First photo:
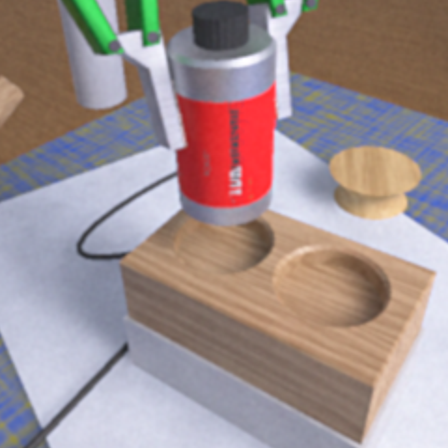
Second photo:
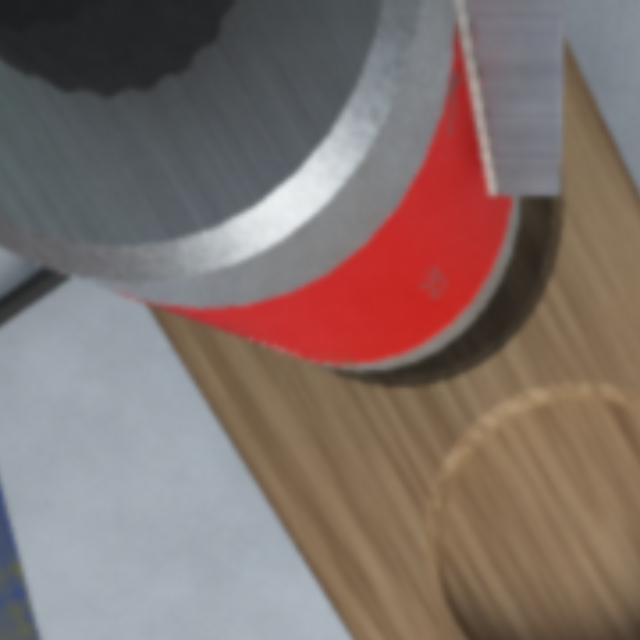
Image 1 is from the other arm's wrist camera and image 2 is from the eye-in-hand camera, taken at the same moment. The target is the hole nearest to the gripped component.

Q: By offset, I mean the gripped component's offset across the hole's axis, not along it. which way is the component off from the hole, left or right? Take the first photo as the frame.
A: right

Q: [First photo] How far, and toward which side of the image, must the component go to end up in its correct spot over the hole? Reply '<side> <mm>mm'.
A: left 2.1mm

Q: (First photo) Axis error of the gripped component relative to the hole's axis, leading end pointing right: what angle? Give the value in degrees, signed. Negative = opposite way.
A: 0

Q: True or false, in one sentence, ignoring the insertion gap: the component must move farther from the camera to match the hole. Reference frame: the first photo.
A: True, it must move farther from the camera.

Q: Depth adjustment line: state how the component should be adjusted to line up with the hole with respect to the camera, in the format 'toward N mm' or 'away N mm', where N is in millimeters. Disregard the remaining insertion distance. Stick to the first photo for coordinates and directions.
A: away 4.1 mm
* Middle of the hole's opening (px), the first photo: (222, 237)
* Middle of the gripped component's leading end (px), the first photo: (225, 199)
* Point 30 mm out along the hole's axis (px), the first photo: (221, 190)
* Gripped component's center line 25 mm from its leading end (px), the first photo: (224, 155)
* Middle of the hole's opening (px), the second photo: (390, 200)
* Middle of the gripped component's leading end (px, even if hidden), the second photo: (354, 191)
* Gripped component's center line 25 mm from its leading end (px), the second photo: (303, 137)
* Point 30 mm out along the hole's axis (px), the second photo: (347, 146)
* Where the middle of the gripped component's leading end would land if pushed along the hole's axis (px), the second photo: (392, 234)
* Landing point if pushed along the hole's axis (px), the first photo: (226, 242)
